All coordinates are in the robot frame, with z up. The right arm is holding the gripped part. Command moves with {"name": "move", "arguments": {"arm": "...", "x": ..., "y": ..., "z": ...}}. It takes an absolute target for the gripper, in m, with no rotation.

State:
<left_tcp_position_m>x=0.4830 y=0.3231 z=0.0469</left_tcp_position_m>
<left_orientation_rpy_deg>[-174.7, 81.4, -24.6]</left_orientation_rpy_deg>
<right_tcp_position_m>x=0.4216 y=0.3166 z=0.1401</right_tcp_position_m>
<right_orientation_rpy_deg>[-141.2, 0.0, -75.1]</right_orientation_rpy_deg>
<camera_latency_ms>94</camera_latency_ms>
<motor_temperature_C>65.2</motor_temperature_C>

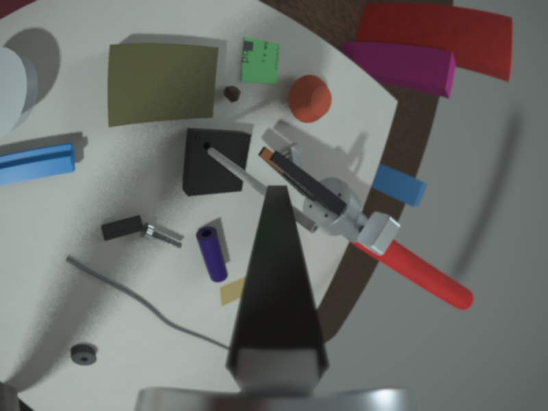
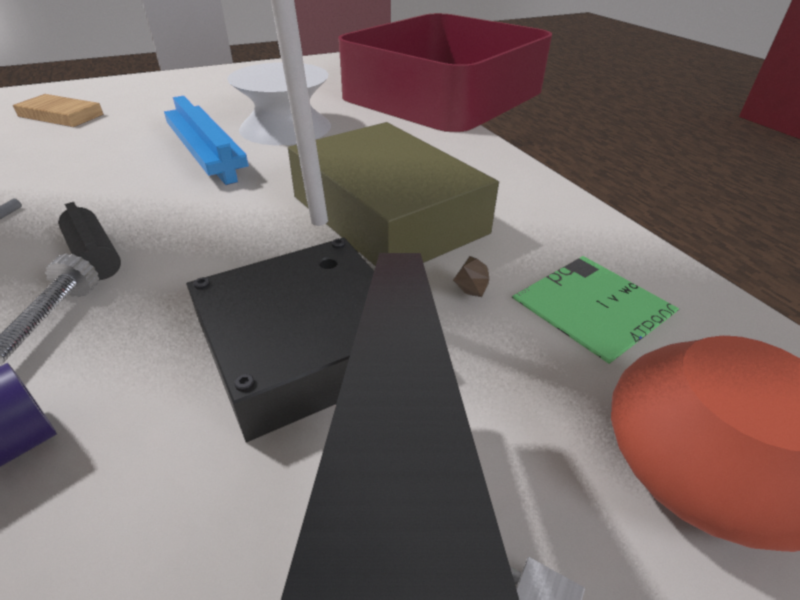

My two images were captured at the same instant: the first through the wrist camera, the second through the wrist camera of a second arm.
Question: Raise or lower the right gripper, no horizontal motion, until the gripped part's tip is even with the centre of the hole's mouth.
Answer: {"name": "move", "arguments": {"arm": "right", "x": 0.4216, "y": 0.3166, "z": 0.1211}}
